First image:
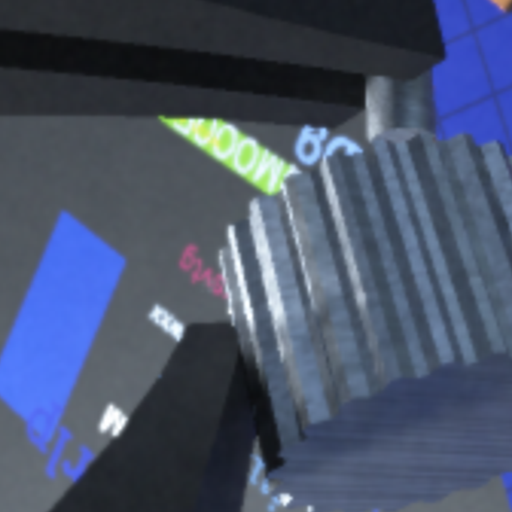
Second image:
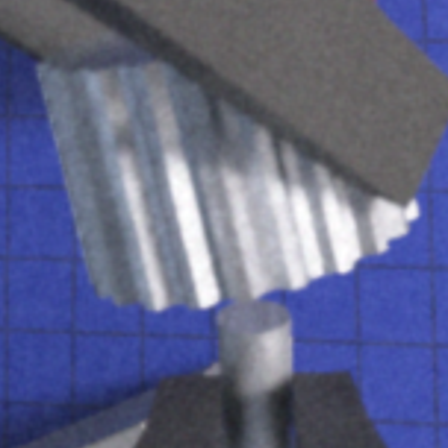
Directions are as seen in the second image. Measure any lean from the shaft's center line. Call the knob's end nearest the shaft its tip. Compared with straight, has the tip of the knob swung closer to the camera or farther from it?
closer
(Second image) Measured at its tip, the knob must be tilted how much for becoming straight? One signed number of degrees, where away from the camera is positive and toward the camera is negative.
+6.7°
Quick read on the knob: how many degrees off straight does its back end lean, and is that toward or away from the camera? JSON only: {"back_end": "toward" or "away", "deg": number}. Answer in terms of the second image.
{"back_end": "away", "deg": 6.7}
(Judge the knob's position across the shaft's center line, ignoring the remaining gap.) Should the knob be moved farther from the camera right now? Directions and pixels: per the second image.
Yes
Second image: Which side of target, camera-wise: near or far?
Near.
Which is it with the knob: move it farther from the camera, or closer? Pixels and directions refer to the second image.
Move it farther from the camera, 4.3 mm.
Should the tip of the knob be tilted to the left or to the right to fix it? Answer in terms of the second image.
The tip should be tilted to the left.
